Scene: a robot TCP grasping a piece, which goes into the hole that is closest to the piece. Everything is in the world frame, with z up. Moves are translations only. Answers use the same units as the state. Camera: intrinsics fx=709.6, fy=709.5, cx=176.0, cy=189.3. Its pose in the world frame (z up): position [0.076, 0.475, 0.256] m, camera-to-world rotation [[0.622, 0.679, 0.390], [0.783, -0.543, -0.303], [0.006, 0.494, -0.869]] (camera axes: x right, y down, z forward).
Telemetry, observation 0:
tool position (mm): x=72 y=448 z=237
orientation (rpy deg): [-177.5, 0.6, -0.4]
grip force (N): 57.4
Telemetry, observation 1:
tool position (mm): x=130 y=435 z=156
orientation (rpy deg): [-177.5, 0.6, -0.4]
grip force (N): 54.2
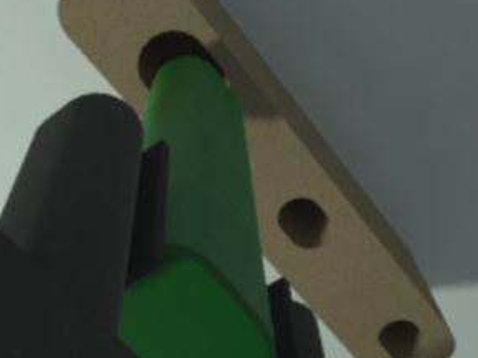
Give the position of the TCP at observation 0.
x=72 y=448 z=237
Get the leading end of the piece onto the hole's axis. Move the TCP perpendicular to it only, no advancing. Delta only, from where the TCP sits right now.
x=-6 y=0 z=0
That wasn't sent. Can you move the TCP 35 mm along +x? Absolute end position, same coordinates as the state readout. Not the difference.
x=165 y=435 z=156
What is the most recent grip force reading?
54.2 N
